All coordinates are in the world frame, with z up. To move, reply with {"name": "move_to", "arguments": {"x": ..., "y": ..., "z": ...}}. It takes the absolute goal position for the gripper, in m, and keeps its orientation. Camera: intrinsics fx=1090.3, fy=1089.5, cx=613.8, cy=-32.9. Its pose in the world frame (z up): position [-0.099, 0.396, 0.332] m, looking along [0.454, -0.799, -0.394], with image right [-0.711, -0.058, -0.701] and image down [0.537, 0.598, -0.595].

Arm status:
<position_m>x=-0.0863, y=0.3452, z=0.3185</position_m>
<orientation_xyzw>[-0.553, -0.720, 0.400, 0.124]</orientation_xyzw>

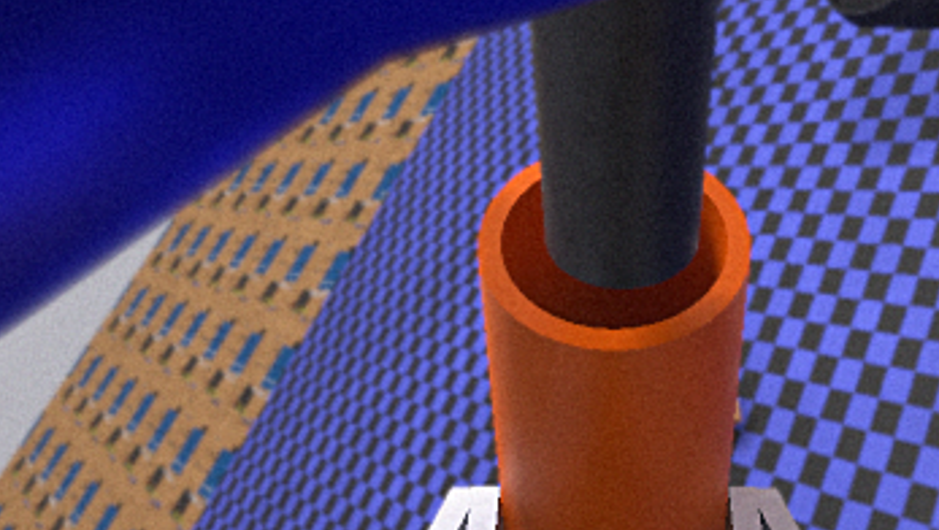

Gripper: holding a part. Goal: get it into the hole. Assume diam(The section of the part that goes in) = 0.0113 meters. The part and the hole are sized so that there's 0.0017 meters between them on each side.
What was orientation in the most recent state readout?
[-0.553, -0.720, 0.400, 0.124]
